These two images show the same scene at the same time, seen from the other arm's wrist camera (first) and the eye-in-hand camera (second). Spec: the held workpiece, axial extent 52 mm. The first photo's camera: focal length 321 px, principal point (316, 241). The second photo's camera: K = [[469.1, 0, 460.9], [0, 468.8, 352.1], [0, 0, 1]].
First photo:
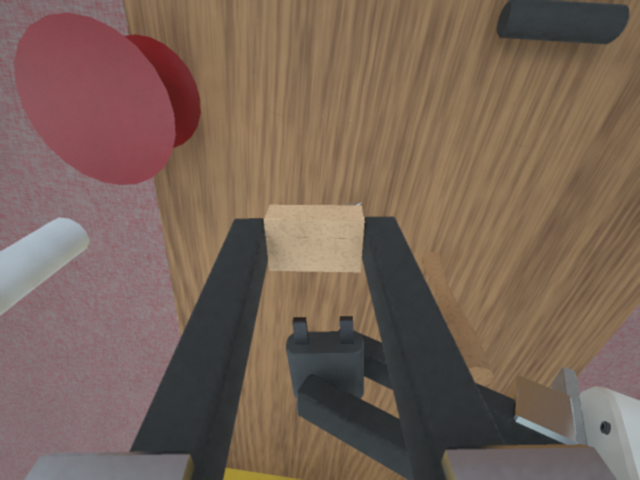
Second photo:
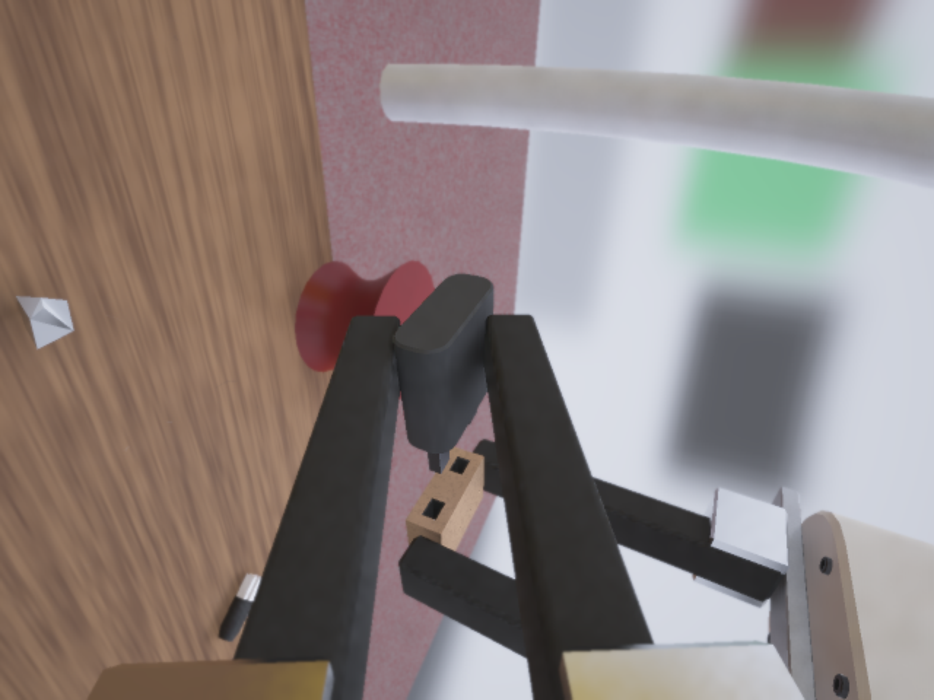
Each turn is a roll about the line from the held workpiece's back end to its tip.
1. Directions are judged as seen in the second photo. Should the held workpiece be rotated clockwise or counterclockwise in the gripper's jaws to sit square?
Counterclockwise
